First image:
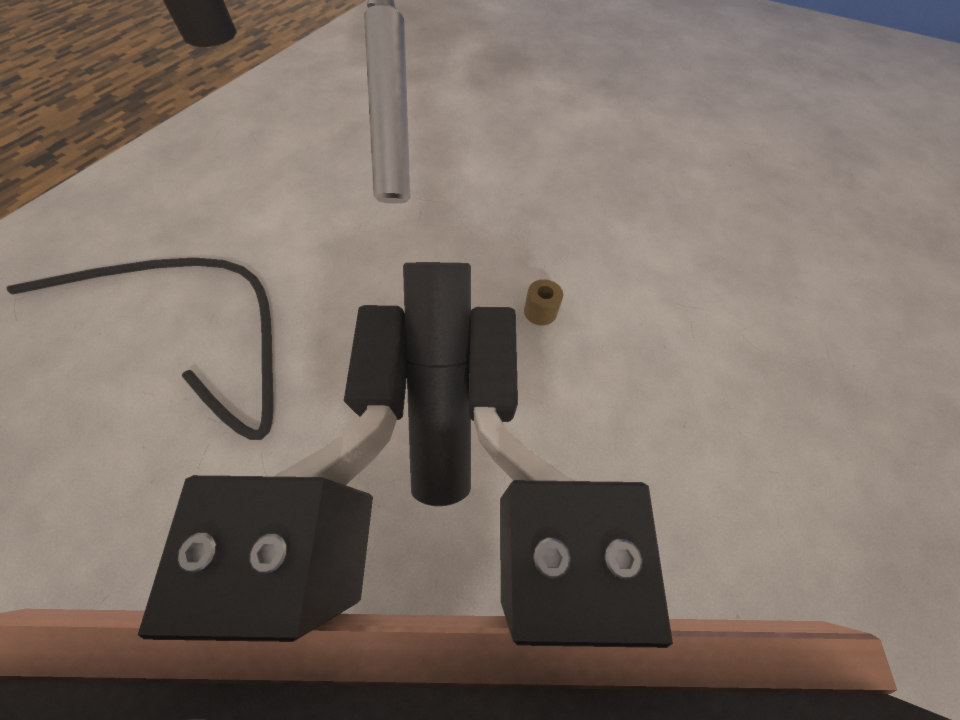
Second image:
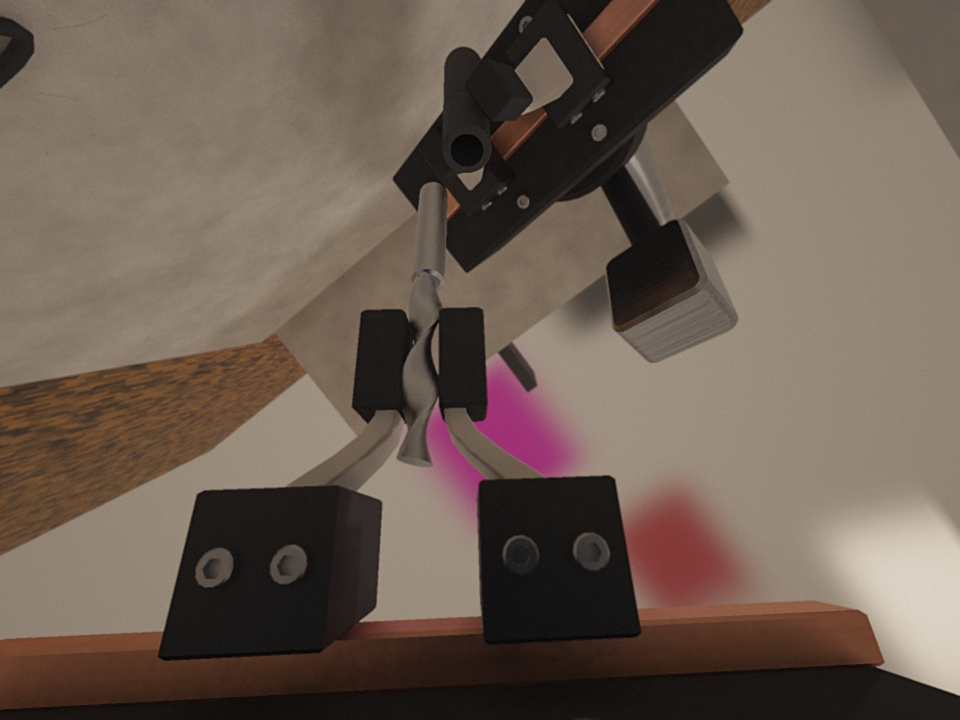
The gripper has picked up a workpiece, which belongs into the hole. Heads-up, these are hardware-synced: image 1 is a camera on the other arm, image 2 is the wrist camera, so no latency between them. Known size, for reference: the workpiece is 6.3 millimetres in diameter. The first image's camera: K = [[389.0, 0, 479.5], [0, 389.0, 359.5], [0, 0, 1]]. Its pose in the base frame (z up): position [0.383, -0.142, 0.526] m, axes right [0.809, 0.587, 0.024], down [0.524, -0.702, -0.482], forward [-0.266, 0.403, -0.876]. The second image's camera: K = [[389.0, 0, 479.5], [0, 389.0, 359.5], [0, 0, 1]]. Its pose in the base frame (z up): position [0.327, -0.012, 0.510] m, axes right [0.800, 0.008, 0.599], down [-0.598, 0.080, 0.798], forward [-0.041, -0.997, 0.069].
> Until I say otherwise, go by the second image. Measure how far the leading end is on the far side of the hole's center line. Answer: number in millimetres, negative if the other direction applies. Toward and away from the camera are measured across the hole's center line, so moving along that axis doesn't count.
+4.2

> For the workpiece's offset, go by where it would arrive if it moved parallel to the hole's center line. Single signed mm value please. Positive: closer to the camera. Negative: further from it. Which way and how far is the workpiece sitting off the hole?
-4.2

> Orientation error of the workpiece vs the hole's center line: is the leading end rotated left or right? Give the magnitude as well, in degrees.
1° right

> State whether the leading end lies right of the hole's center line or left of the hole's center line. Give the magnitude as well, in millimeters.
7.6 mm left

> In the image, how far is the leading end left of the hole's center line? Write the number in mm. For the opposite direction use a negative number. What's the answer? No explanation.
+7.6
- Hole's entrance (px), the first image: [437, 263]
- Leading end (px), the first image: [392, 200]
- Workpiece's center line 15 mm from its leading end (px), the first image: [388, 105]
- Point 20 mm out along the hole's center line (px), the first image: [435, 135]
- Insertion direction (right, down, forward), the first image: [-0.01, 0.98, 0.21]
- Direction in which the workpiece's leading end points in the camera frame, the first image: [0.00, 0.98, 0.20]
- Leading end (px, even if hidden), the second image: [434, 193]
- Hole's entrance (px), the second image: [467, 150]
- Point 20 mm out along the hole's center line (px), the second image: [469, 203]
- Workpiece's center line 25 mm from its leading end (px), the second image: [428, 271]
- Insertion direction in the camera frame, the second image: [-0.04, -0.84, 0.54]
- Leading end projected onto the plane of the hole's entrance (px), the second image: [435, 166]
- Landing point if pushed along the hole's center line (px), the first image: [394, 263]

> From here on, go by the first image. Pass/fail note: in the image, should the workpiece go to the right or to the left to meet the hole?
To the right

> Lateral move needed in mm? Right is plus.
7.4 mm
